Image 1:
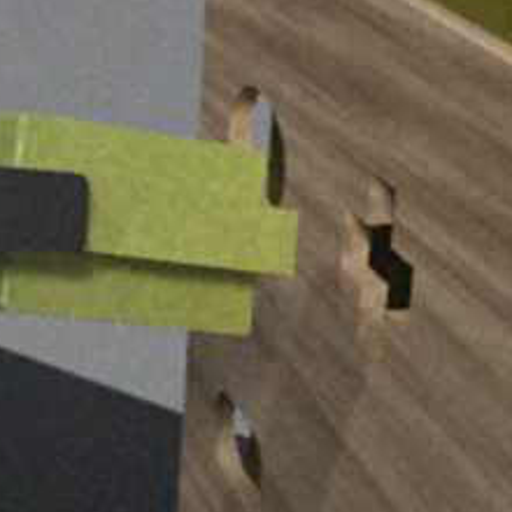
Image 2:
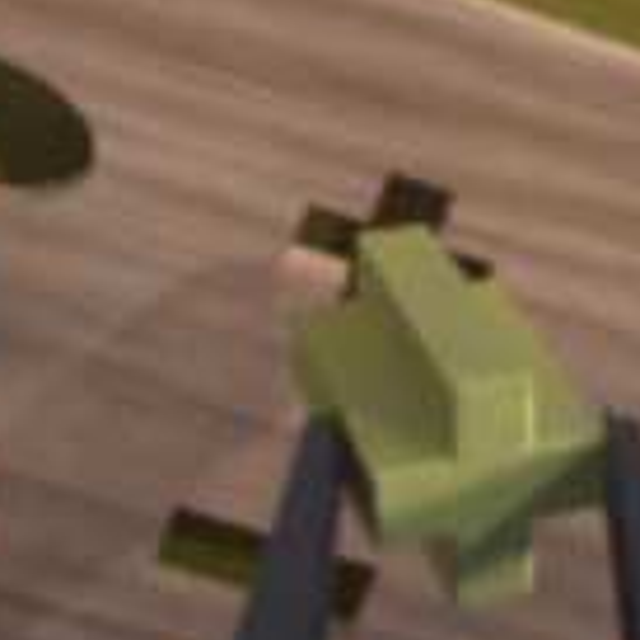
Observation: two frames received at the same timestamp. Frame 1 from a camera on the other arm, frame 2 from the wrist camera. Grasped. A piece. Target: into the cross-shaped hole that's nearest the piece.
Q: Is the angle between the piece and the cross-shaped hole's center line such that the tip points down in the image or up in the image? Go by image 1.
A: down

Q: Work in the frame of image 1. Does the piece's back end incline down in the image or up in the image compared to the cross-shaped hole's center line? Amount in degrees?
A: up, 8 degrees

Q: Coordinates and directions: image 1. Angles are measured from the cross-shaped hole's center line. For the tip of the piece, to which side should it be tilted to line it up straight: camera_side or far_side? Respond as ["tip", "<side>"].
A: ["tip", "camera_side"]

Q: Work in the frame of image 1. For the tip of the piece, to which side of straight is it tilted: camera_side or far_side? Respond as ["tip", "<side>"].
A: ["tip", "far_side"]

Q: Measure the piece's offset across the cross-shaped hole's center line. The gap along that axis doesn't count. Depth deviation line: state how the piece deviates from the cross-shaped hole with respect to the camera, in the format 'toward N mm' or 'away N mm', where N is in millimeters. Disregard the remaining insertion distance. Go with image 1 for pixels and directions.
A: toward 1.3 mm

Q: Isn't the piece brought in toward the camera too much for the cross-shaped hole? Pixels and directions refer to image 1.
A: Yes

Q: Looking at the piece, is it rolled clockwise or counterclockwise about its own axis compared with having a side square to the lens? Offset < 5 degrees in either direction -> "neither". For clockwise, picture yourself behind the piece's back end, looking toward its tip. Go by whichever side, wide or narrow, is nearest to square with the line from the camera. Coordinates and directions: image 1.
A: neither

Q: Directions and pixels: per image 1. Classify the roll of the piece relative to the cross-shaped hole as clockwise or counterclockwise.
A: counterclockwise
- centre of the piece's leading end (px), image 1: (243, 243)
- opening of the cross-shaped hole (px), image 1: (375, 267)
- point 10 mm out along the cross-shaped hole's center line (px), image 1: (287, 271)
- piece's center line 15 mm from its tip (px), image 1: (123, 227)
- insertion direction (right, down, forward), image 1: [0.98, -0.05, 0.21]
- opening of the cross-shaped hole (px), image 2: (391, 262)
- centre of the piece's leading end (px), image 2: (393, 325)
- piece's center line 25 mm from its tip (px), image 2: (475, 461)
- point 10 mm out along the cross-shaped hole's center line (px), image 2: (384, 321)
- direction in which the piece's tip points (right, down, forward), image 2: [-0.29, -0.24, 0.92]
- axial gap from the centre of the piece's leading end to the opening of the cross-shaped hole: 15.2 mm
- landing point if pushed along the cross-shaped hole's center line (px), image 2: (402, 234)
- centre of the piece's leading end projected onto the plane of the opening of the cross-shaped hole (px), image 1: (378, 236)

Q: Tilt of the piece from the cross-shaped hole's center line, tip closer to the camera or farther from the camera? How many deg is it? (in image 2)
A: farther, 11 degrees

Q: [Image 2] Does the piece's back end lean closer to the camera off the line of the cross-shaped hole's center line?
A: yes

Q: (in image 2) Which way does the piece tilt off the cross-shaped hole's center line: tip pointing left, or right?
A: left

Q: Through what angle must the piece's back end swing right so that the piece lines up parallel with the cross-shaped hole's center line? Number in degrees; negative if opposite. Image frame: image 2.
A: -18
